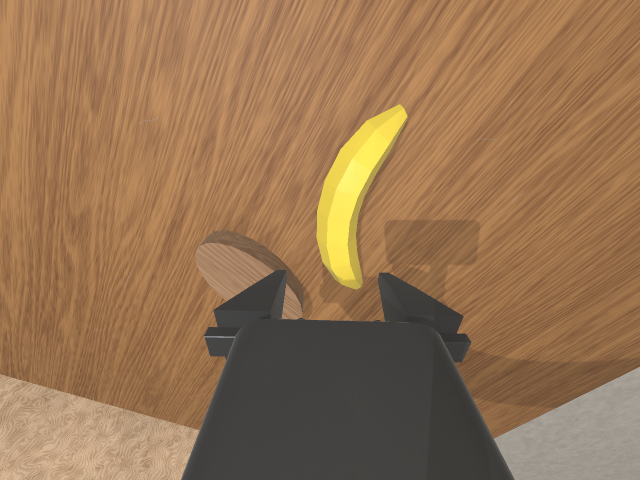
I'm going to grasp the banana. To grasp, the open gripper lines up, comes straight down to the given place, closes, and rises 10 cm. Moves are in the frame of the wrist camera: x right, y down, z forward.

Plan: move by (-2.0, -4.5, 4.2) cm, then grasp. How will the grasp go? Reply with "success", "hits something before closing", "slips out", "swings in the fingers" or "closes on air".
hits something before closing

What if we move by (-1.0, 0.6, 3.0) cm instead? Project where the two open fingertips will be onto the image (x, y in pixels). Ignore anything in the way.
(279, 276) and (356, 278)

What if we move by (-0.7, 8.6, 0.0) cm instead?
(276, 399) and (368, 401)

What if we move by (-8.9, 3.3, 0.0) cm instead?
(156, 321) and (248, 323)

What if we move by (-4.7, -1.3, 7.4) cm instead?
(249, 250) and (313, 251)

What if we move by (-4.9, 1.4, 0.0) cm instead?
(214, 294) and (306, 296)

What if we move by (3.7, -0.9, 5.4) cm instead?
(335, 256) and (404, 257)

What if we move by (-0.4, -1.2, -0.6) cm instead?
(278, 256) and (373, 258)

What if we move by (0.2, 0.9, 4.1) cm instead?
(296, 277) and (369, 279)
